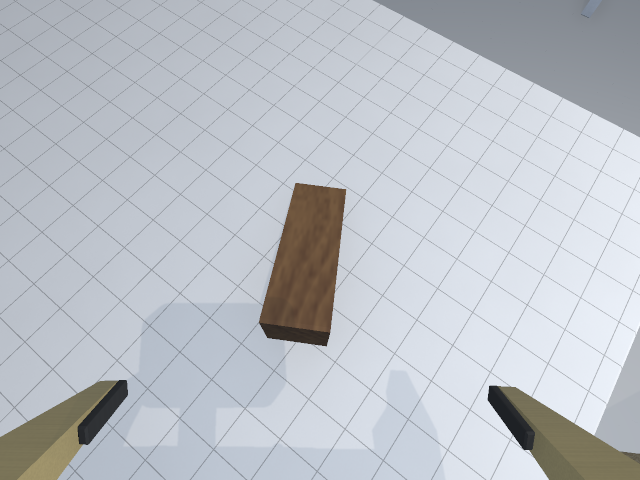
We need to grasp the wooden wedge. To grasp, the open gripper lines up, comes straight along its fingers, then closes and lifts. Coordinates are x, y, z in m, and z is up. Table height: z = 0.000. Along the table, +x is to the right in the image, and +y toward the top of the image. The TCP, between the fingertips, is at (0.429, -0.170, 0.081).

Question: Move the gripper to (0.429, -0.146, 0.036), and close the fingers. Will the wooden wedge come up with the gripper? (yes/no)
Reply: no

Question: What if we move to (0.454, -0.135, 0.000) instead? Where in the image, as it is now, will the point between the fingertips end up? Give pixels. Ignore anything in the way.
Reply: (358, 328)

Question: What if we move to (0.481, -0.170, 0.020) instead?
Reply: (426, 397)
